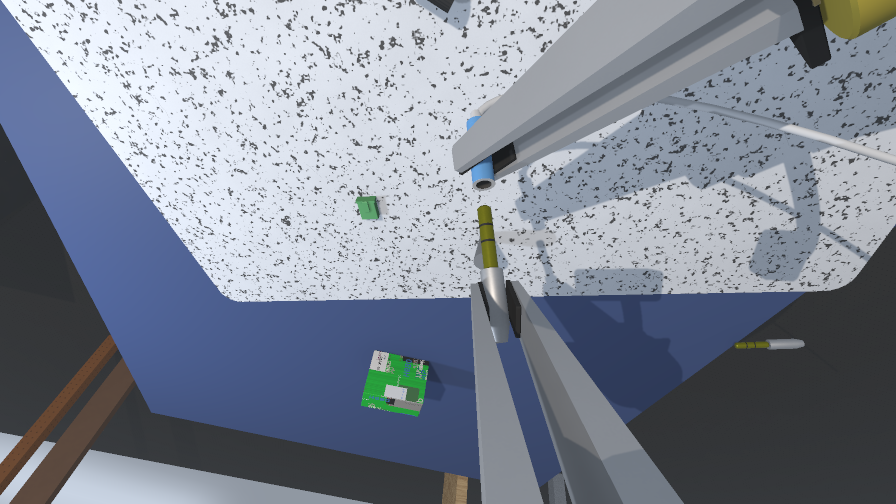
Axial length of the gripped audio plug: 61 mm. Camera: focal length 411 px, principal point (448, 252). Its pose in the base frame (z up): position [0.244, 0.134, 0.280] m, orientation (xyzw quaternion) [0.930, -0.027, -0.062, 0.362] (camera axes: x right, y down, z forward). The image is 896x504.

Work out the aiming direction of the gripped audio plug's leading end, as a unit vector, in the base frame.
[-0.12, 0.50, -0.86]
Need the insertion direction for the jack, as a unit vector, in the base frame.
[-0.11, 0.43, -0.90]
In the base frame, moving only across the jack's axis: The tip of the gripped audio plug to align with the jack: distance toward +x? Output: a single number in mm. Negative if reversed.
1
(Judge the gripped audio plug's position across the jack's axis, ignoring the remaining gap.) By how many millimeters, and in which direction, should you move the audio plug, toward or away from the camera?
8 mm toward the camera
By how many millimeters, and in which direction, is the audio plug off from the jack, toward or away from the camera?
8 mm away from the camera
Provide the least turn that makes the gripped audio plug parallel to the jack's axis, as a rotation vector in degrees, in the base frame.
[-4, -1, 0]
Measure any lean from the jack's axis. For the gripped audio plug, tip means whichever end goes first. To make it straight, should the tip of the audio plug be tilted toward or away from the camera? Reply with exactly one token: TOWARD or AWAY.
AWAY
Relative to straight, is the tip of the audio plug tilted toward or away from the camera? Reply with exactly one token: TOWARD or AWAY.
TOWARD
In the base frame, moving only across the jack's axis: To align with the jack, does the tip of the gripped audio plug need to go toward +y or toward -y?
+y
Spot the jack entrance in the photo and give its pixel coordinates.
(483, 184)
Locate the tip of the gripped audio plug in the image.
(483, 207)
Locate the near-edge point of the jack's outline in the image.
(483, 180)
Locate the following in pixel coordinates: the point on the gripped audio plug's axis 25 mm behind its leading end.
(490, 259)
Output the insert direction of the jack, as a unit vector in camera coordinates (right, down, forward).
[-0.07, -0.92, 0.38]
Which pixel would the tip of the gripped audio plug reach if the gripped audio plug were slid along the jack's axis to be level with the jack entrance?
(482, 193)
